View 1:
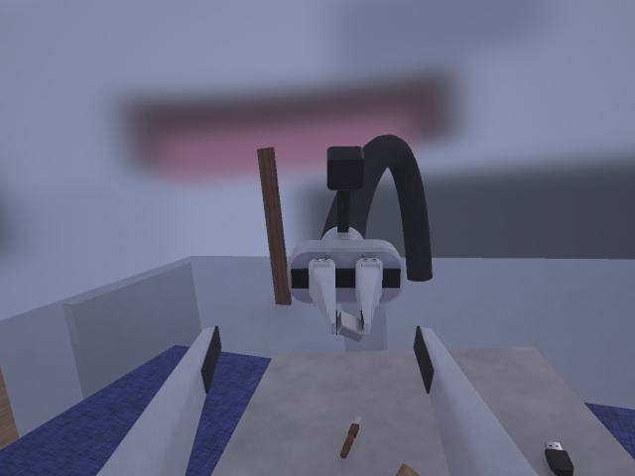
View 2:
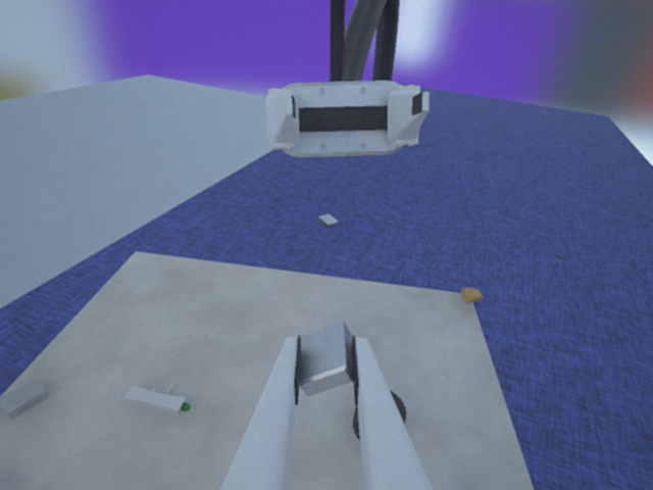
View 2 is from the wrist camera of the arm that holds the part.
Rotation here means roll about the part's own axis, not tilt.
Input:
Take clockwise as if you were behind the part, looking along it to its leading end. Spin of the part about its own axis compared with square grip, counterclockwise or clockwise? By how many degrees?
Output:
25 degrees counterclockwise
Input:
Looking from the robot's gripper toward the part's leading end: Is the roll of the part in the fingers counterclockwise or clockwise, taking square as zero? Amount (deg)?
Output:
25 degrees counterclockwise
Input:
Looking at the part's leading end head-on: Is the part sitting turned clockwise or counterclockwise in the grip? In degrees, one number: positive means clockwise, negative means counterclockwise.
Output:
25
